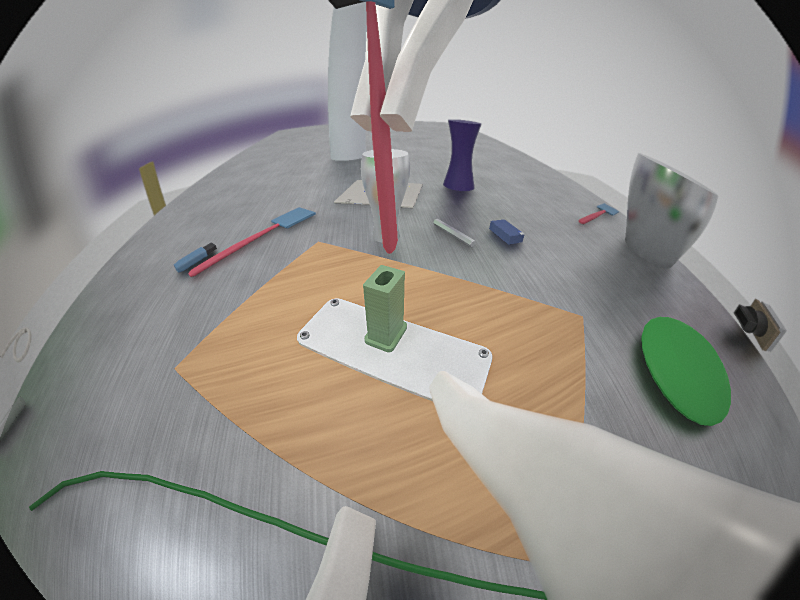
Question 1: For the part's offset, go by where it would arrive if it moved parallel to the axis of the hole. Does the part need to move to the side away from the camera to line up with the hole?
No

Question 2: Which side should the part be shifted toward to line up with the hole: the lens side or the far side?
the lens side

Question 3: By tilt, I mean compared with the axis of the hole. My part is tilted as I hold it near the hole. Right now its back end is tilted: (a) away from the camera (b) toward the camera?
b

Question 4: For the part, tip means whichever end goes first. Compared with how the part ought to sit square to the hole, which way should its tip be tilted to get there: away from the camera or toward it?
Toward it

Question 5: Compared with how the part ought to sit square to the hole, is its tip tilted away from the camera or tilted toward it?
Away from the camera

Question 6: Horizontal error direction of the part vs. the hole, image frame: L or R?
R

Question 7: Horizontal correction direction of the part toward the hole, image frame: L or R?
L

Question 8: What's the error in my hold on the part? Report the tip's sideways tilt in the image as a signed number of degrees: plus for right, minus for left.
4°

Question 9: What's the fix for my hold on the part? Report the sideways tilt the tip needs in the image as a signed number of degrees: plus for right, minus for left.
-4°
